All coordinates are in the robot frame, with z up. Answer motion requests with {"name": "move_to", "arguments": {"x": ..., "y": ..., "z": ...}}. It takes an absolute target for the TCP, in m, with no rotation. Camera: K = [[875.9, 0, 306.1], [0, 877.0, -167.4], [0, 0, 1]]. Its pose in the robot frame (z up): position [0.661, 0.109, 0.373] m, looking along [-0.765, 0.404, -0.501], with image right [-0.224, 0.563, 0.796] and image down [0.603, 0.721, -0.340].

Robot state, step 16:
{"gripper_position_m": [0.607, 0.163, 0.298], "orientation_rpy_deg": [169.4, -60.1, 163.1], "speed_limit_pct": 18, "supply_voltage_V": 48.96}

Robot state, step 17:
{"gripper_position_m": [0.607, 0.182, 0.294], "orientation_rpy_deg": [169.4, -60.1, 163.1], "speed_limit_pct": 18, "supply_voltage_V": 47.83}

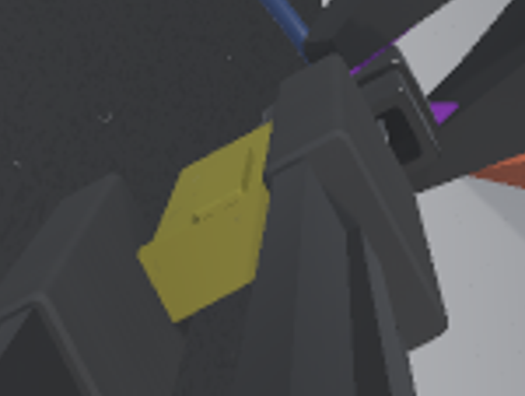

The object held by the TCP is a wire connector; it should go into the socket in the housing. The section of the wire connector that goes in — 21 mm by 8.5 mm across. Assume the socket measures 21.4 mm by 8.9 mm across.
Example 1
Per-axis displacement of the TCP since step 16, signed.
[0.000, 0.019, -0.004]
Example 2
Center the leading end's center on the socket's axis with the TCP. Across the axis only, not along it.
{"name": "move_to", "arguments": {"x": 0.606, "y": 0.192, "z": 0.305}}
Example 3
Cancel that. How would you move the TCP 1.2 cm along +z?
{"name": "move_to", "arguments": {"x": 0.607, "y": 0.182, "z": 0.306}}
